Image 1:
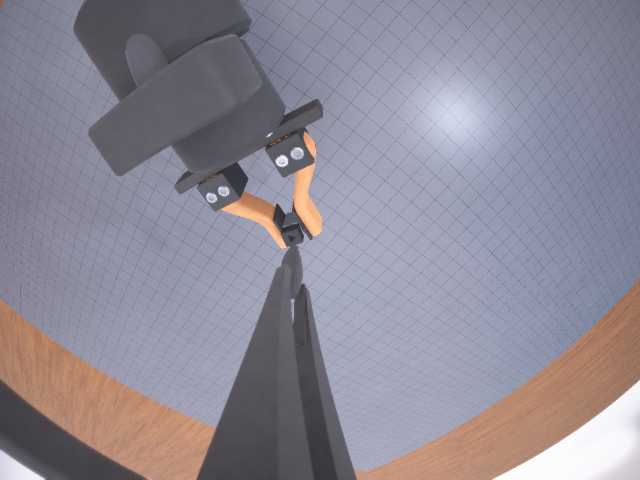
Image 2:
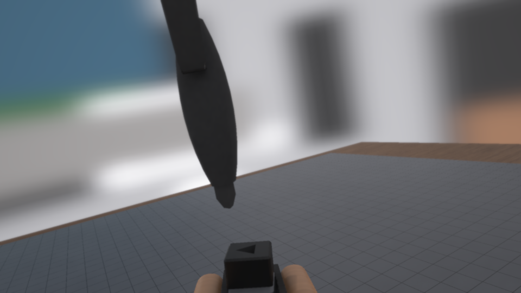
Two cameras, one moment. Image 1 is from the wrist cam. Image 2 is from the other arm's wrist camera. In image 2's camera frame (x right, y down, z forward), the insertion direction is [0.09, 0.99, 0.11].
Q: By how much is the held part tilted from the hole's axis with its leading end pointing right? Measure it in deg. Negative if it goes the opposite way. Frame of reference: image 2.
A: 6
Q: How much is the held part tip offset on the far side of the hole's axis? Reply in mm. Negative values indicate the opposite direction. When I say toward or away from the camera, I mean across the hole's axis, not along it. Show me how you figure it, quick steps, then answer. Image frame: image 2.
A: Image 2: leading end at (229, 207), hole at (248, 249)
Image 1: leading end at (293, 245), hole at (291, 238)
Let g be the gap along the axis, d the offset away from image 2's camera, and s the offset to the right in image 2
s ≈ -3.1 mm
In image 2 it looks 8.8 mm out along the axis: 0.92 g + 0.39 d + 0.01 s = 8.8
In image 1 it looks 1.8 mm across the axis (right is positive): 0.68 d - 0.73 s = 1.8
Solving: g = 9.9 mm, d = -0.7 mm
=> -0.7
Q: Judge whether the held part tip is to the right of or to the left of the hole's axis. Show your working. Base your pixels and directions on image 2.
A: Leading end at (229, 207), hole at (248, 249)
Gap along the axis ≈ 9.8 mm
Pushed straight in, it lands at (234, 252)
Its miss has a component of 14.7 px left
Scale that way ≈ 4.74 px/mm
Offset = 14.7 / 4.74 = 3.1 mm
=> left
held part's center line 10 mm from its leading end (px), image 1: (292, 256)
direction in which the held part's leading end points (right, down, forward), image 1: [-0.02, -0.47, 0.88]
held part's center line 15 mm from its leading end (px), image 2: (214, 136)
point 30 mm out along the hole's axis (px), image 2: (233, 108)
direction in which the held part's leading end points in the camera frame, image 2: [0.19, 0.97, 0.12]
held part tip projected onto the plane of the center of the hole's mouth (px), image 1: (296, 235)
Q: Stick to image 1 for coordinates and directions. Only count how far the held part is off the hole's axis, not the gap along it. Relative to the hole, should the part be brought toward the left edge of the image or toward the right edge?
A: It should be brought toward the left edge.
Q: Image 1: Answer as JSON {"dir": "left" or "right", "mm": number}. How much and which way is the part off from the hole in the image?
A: {"dir": "right", "mm": 1.8}
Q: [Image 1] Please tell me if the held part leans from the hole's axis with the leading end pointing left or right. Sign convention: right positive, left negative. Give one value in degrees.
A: -4
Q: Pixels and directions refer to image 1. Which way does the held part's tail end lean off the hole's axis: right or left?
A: right
